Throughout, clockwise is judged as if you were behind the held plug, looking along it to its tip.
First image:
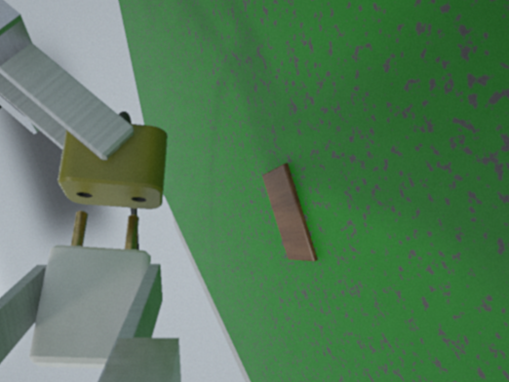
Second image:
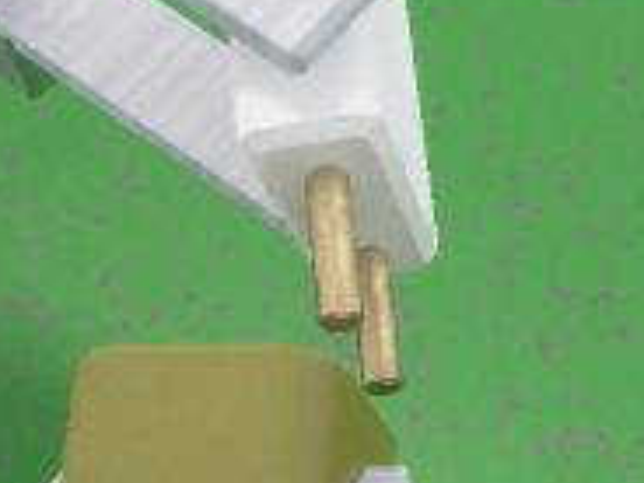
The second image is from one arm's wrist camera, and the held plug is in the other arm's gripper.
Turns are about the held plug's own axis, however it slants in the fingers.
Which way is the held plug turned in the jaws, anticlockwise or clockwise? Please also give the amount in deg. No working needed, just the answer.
10 deg clockwise
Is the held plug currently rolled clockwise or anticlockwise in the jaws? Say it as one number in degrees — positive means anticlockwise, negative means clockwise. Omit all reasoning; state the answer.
-10
